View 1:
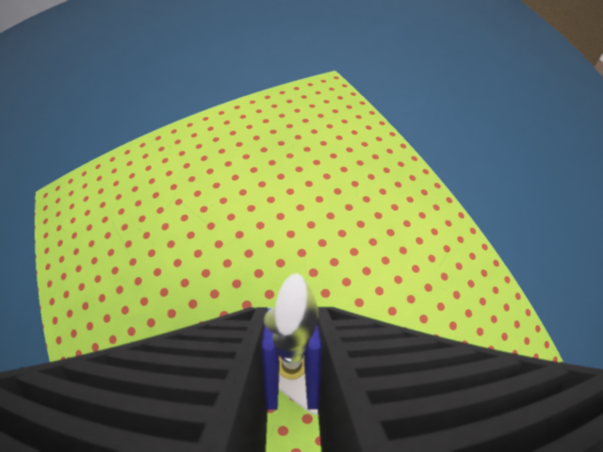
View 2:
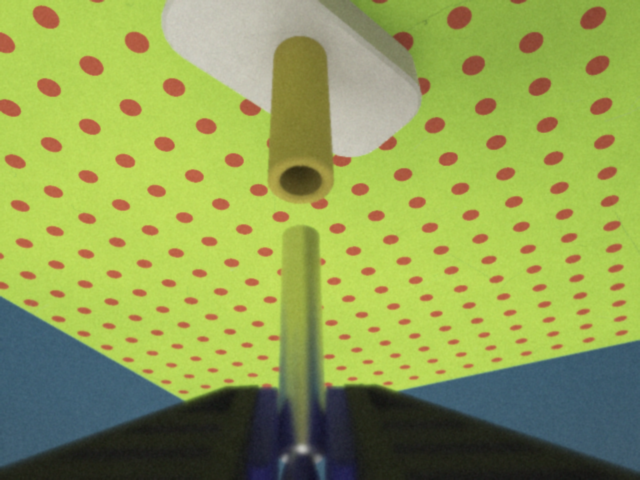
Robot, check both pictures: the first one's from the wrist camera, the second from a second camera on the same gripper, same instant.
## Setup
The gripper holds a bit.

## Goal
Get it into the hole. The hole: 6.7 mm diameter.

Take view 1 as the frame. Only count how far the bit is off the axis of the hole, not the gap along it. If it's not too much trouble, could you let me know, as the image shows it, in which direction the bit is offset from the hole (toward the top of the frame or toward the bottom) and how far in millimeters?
Toward the top of the frame, 0.7 mm
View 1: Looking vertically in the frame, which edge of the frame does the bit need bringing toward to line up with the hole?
The bottom edge
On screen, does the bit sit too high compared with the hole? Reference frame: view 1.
Yes
